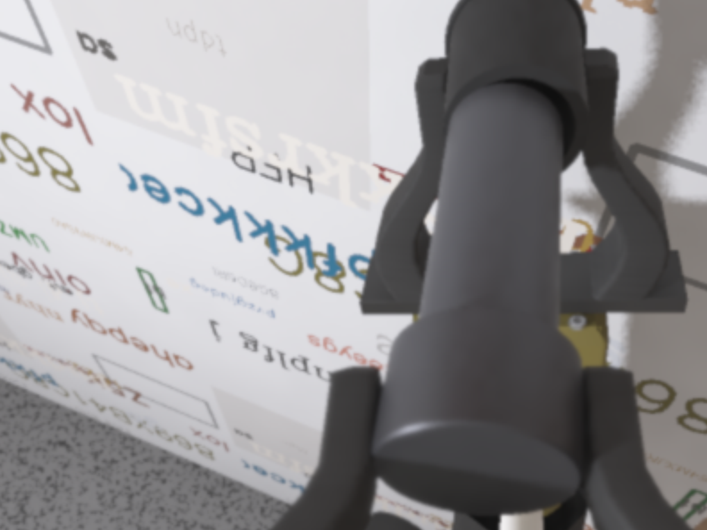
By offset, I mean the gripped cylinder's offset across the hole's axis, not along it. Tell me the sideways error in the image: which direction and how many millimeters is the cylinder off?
Left, 2.1 mm

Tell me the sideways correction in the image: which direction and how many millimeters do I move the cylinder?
Right, 2.1 mm

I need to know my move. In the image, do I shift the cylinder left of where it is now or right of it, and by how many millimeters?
Right of it, 2.1 mm

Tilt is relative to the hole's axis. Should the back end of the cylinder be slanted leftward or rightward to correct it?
It should be slanted rightward.

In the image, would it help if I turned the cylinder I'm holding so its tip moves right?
No
